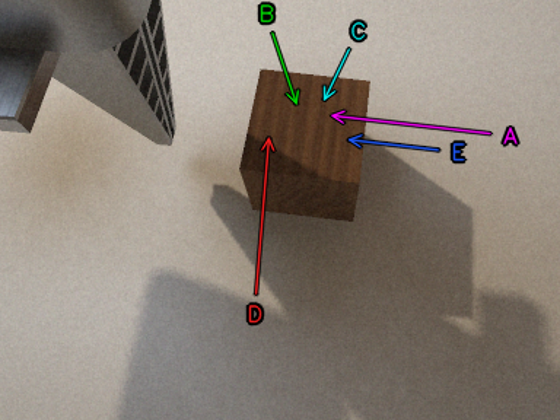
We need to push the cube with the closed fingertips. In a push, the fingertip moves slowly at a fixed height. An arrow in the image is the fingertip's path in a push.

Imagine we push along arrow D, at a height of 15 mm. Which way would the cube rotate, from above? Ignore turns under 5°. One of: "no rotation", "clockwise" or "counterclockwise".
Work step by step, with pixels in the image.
The push goes from (256, 294) to (268, 138).
In the image, it goes mostly up.
The center of mass is at (308, 148). Projected to the push's height, it's at (309, 154).
The push's line passes left of the center of mass.
Pushing up, left of the center of mass, turns it clockwise.
Answer: clockwise
